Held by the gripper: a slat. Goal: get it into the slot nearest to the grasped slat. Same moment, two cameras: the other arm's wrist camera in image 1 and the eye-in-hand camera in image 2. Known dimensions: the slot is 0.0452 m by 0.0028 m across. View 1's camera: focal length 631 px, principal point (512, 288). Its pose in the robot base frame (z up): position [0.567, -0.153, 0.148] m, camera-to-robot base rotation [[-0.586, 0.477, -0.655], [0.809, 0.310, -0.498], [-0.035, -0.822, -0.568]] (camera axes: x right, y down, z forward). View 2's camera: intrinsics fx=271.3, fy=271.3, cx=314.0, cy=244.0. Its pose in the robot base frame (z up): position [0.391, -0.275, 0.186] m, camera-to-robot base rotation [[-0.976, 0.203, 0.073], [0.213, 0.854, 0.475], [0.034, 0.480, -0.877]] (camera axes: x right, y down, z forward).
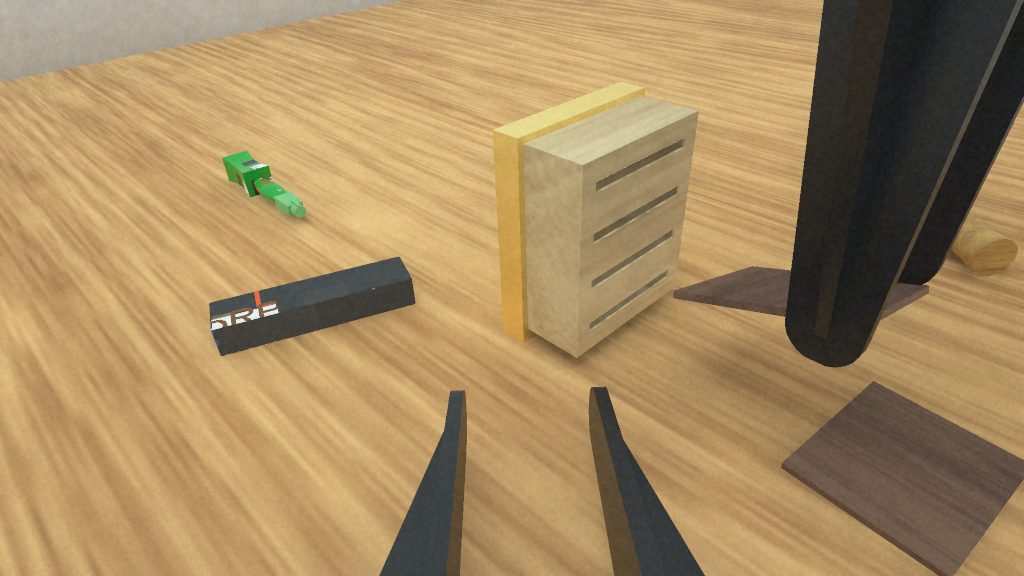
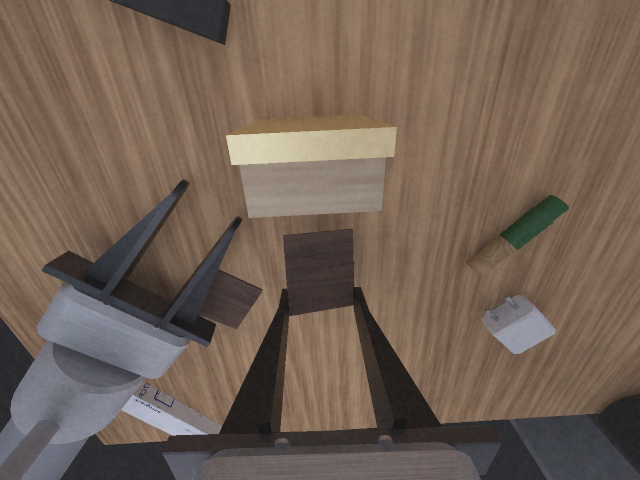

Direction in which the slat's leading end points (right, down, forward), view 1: [-0.66, -0.13, 0.74]
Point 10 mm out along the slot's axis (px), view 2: (313, 202)
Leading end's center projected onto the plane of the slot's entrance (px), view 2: (317, 186)
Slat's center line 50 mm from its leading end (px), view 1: (890, 304)
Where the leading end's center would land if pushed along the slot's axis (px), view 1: (639, 248)
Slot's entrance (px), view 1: (634, 257)
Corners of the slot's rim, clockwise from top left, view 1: (592, 281), (673, 230), (672, 236), (592, 288)
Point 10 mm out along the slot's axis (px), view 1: (659, 268)

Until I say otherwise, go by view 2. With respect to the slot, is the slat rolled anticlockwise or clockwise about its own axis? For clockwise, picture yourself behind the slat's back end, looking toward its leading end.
Clockwise

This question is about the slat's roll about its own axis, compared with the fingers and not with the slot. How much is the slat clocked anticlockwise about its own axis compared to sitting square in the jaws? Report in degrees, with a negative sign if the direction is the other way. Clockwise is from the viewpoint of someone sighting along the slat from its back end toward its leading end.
-14.6

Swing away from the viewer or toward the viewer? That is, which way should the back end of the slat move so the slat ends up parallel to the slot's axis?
Away

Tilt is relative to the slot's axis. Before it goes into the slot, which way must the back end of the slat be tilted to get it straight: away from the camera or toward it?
The back end must be tilted 17.1° away from the camera.
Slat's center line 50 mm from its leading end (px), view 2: (322, 306)
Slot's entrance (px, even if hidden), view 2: (312, 185)
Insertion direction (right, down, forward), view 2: [-0.04, -0.88, -0.48]
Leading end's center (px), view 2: (318, 231)
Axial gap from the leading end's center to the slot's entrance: 28.8 mm

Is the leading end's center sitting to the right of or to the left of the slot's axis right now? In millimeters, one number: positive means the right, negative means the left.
+2.6

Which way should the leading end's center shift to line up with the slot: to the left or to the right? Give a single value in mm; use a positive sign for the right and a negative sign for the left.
-2.6
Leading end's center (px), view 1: (715, 281)

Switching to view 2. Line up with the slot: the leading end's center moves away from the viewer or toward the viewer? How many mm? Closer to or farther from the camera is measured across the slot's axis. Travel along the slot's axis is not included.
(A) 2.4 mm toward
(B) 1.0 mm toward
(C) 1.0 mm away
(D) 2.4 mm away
D

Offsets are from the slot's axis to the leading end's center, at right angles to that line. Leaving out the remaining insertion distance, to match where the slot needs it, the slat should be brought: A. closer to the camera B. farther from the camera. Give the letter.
B

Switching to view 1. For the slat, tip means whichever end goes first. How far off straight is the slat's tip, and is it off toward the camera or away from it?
10.2°, away from the camera
